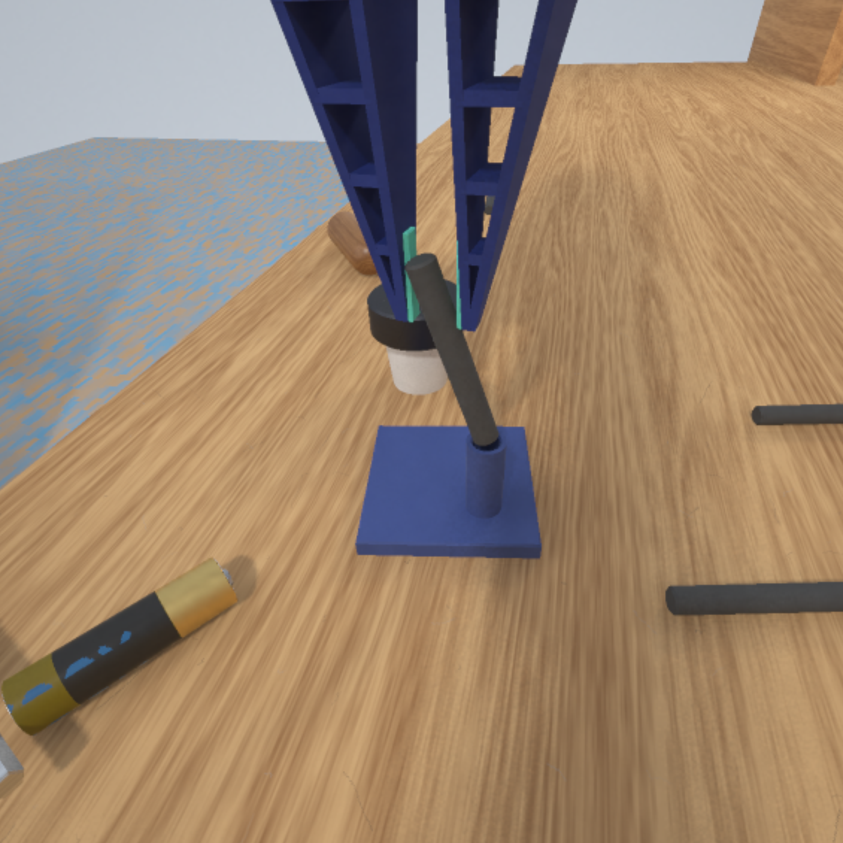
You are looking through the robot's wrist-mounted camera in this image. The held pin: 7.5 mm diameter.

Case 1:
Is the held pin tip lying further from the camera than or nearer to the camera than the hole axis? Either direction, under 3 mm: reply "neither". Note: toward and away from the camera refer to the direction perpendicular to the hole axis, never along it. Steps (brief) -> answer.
Tip at (486, 437), hole at (486, 440)
Gap along the axis ≈ 1.1 mm
Pushed straight in, it lands at (486, 440)
Its miss has a component of 0.1 px nearer to the camera
Scale that way ≈ 2.34 px/mm
Offset = 0.1 / 2.34 = 0.0 mm
=> neither

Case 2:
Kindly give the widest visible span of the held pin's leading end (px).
22

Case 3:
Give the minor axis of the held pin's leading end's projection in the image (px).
14

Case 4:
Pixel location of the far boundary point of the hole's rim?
(486, 431)

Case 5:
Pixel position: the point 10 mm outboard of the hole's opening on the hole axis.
(487, 412)

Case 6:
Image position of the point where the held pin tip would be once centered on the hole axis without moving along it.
(486, 437)

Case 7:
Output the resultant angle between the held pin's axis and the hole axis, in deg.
18
